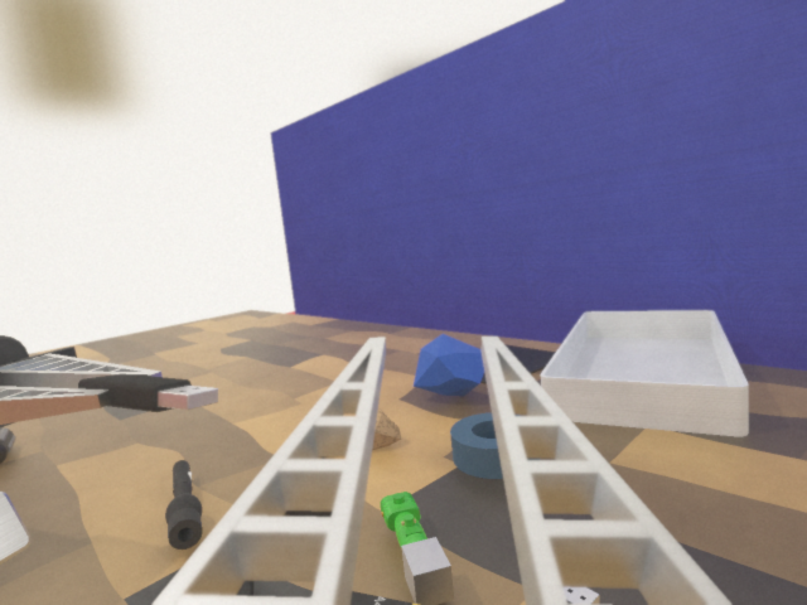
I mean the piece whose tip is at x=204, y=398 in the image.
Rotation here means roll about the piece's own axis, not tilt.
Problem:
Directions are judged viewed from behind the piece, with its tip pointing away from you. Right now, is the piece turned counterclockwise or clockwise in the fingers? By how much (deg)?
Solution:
Counterclockwise, 10.7 degrees
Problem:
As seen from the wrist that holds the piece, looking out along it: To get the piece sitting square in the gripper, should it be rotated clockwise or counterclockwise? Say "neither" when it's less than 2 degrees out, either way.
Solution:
Clockwise
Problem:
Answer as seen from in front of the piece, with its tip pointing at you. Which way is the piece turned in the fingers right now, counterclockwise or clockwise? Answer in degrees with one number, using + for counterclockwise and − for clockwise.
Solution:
-10.7
